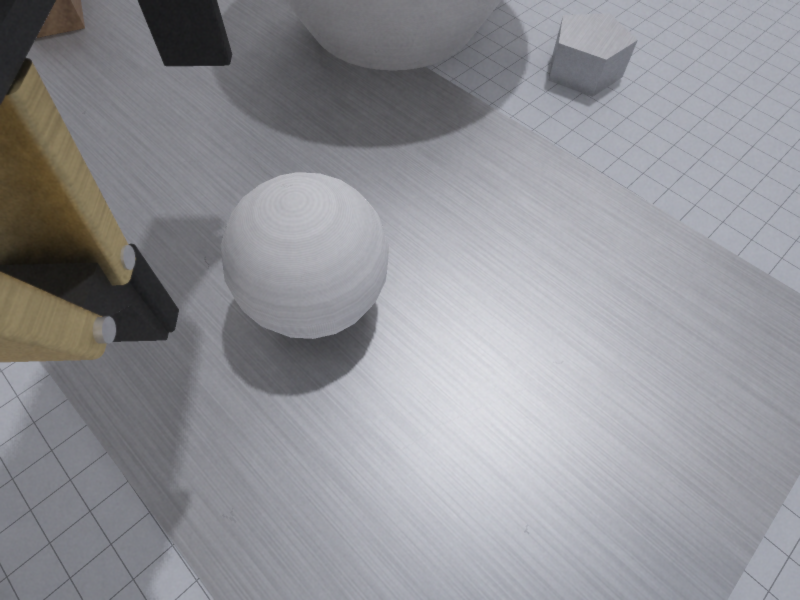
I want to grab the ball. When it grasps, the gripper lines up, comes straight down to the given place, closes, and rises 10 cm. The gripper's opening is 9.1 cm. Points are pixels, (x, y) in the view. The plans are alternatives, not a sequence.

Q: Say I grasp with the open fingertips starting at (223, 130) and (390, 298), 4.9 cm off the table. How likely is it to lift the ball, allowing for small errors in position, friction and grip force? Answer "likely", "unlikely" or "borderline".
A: unlikely

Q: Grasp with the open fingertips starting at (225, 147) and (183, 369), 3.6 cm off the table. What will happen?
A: It slips out as the fingers close.

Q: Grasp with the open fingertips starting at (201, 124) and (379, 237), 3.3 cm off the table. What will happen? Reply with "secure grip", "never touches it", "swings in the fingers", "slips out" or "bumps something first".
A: bumps something first

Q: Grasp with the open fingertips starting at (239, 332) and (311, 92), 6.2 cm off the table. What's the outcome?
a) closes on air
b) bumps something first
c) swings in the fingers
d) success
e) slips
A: a

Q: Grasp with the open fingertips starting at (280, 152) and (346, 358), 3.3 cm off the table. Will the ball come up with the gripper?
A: Yes.

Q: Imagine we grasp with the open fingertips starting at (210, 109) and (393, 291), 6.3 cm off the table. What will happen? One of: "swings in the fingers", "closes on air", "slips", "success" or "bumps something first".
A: closes on air

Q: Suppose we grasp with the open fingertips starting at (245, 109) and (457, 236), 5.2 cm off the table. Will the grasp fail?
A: Yes

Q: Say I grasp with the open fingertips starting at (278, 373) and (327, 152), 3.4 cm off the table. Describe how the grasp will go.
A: It's held firmly, and lifts cleanly.

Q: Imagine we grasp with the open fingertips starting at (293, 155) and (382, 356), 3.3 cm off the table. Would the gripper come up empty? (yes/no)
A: no

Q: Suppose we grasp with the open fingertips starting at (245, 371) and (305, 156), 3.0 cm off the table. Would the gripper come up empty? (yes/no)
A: no

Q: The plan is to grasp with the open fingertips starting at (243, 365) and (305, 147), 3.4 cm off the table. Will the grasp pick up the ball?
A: Yes.

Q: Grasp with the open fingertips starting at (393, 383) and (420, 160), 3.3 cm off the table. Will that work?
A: No.

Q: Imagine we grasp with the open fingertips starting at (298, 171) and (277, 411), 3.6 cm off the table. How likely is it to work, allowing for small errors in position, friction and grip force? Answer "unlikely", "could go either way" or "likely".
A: could go either way
